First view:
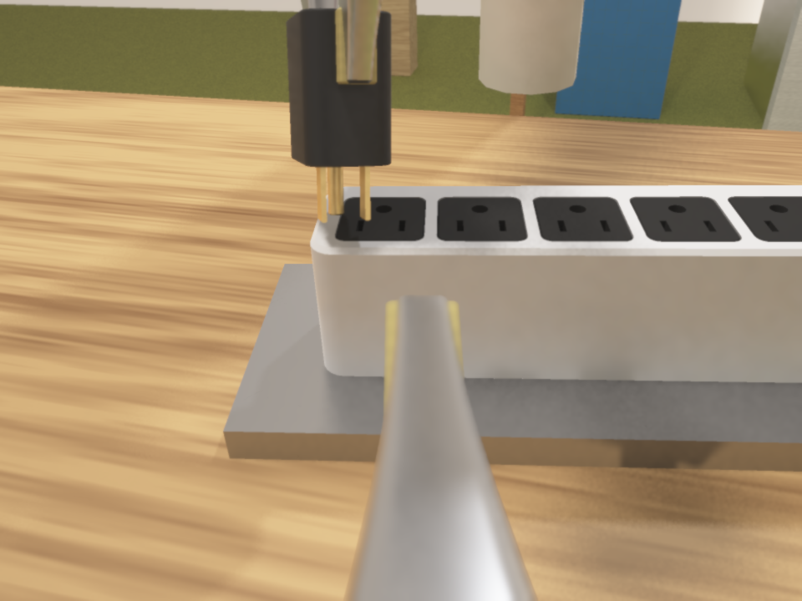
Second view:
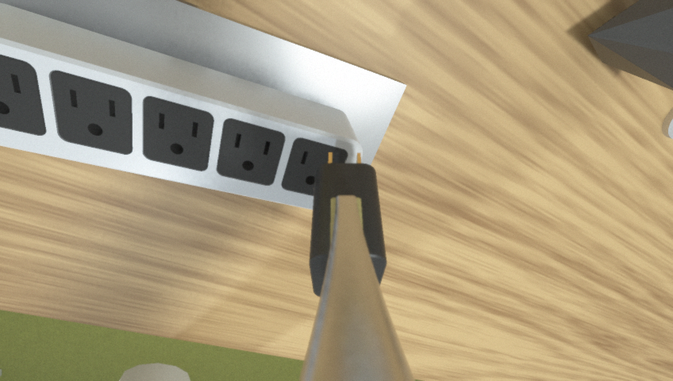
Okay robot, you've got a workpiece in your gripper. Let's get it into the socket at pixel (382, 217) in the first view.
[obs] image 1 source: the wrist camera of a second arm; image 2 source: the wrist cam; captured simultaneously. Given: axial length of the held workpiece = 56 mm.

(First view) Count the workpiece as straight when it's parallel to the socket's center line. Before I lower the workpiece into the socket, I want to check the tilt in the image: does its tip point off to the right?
No

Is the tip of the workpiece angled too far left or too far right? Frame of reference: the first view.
Too far left

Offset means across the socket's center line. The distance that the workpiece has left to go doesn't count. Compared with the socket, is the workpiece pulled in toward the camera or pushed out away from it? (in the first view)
Pulled in

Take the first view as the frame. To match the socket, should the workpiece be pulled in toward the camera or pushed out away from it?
Pushed out

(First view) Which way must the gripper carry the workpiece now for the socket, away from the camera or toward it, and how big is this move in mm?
Away from the camera, 7.1 mm.

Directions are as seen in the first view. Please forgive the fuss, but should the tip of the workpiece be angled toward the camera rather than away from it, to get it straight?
No

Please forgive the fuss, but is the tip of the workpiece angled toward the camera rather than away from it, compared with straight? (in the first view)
Yes

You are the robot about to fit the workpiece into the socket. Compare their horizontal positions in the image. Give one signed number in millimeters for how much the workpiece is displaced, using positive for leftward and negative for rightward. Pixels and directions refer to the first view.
+12.7 mm

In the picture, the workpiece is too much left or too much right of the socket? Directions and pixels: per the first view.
Too much left
